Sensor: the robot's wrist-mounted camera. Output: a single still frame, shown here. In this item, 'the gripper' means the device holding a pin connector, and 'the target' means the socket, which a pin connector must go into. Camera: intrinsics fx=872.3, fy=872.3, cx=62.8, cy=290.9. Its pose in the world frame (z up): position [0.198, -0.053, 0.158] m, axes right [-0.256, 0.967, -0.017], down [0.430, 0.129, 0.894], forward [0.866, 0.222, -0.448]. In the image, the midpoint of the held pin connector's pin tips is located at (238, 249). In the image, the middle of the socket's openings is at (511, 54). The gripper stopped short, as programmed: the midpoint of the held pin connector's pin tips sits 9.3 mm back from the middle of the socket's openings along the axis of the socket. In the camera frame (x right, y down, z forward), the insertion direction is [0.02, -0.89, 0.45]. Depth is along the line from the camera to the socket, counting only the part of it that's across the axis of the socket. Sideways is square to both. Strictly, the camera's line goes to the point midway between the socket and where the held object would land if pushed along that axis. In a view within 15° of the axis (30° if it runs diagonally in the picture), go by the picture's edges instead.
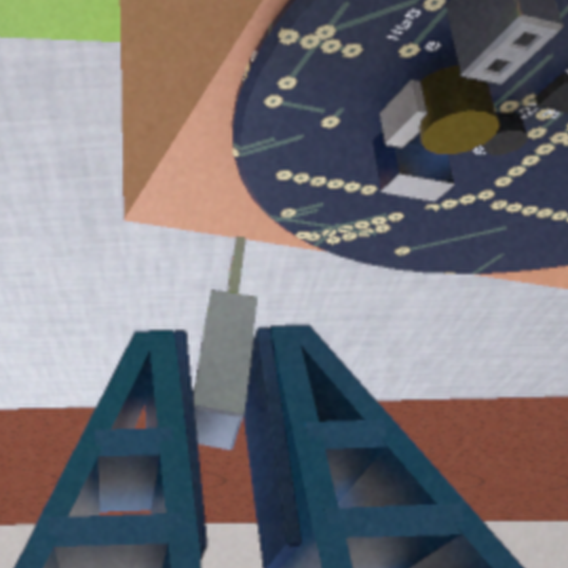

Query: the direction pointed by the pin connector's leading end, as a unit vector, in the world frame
[0.03, 0.22, -0.98]
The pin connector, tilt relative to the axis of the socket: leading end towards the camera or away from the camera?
away
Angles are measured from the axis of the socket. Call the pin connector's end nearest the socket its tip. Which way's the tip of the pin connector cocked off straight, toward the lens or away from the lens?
Away
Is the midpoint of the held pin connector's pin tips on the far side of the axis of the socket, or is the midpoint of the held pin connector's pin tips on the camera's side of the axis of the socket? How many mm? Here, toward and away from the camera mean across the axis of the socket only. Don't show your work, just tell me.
far side, 9.9 mm
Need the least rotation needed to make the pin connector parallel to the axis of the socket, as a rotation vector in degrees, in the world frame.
[-12, 2, 0]
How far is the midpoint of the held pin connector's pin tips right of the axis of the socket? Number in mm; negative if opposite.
-27.2
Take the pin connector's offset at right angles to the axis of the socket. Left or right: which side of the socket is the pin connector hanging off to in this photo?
left
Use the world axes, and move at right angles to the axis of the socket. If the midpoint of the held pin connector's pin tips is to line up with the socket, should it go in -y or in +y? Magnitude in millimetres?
+y, 15.8 mm
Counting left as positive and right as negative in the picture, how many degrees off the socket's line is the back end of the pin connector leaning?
9°
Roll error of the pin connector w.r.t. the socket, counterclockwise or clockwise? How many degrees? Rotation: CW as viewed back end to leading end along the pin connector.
counterclockwise, 18°
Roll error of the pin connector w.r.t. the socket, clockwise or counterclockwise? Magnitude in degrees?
counterclockwise, 18°
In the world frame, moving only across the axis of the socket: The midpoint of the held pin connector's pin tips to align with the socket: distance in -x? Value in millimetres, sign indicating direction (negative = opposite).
24.2
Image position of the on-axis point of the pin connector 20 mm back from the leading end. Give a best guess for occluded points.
(214, 423)
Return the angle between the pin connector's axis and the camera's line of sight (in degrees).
54°
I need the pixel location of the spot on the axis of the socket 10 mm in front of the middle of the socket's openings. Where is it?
(537, 146)
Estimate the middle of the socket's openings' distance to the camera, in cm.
9.0 cm
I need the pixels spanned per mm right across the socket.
12.7
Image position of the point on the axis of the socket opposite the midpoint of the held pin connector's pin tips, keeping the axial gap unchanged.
(535, 139)
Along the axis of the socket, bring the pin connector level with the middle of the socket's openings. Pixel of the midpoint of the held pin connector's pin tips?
(232, 174)
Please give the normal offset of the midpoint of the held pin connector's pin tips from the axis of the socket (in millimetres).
28.9 mm
